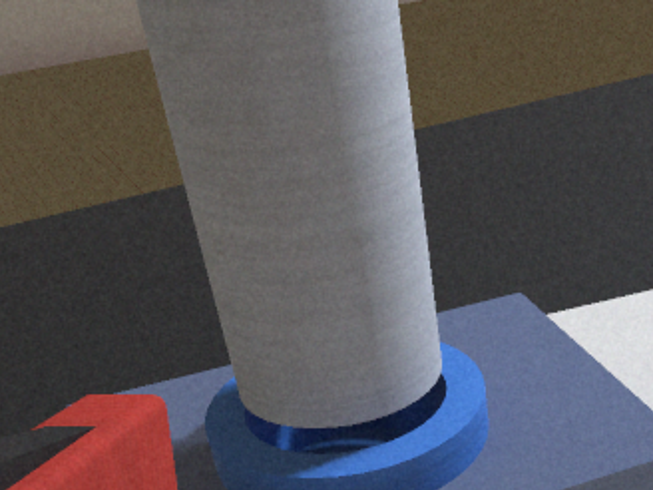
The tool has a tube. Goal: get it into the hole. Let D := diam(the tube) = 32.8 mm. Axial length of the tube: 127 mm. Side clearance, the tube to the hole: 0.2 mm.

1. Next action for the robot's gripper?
It's lined up and straight, so push it straight in.
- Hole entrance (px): [346, 397]
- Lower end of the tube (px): [341, 373]
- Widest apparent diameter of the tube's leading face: 204 px
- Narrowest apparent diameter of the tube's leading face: 96 px
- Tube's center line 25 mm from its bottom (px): [313, 225]
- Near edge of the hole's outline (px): [356, 450]
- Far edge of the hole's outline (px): [337, 352]
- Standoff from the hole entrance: 4 mm
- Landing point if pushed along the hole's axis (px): [345, 397]
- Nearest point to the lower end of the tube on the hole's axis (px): [341, 373]
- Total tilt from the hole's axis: 0°
